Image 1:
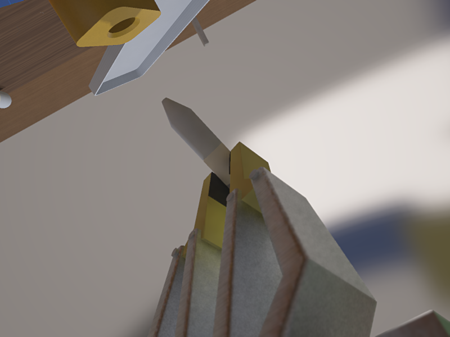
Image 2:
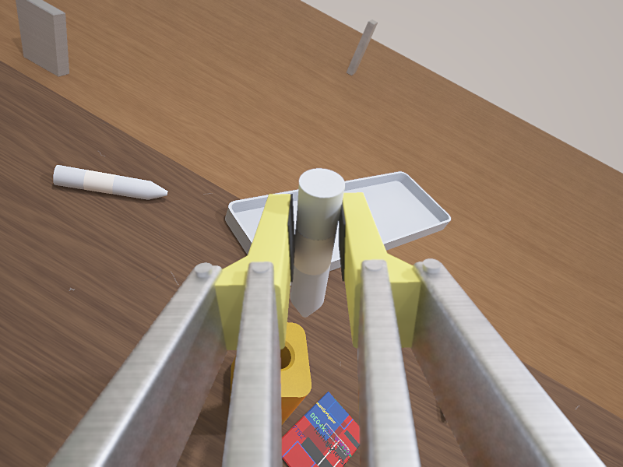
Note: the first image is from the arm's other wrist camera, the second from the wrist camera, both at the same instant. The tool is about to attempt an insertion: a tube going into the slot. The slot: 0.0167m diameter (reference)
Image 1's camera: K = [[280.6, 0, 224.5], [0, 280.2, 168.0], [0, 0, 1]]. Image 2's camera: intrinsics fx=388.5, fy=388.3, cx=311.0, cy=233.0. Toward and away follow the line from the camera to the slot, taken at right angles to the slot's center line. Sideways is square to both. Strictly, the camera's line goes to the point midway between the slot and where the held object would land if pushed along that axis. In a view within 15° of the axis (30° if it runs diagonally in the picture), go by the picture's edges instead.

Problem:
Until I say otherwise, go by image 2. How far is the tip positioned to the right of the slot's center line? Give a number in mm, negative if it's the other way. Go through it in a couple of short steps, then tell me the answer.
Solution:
Tip at [305, 313], slot at [278, 354]
Gap along the axis ≈ 43.9 mm
Pushed straight in, it lands at [279, 354]
Its miss has a component of 1.4 px to the right
Scale that way ≈ 1.74 px/mm
Offset = 1.4 / 1.74 = 0.8 mm
So: 0.8
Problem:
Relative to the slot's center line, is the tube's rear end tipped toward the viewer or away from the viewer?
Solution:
toward
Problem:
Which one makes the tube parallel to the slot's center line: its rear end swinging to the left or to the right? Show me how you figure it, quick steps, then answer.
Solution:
Tip at [305, 313]
50 mm back along its center line: [313, 247]
If it were straight, that would be at [344, 249]
The difference has a component of 27.5 px to the left
At about 2.41 px/mm, that's 27.5 / 2.41 = 11.4 mm
Its rear end leans asin(11.4 / 50) = 13° that way, so its tip points to the right
So: right
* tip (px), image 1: [164, 99]
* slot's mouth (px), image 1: [123, 27]
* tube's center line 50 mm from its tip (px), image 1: [221, 161]
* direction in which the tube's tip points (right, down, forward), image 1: [-0.68, -0.73, -0.10]
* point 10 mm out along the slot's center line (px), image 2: [283, 345]
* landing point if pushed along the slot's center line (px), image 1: [122, 28]
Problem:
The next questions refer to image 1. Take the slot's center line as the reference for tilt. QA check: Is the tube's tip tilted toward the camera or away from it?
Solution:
The tip is tilted 8° away from the camera.
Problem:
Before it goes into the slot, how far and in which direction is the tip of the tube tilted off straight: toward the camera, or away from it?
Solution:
8° away from the camera
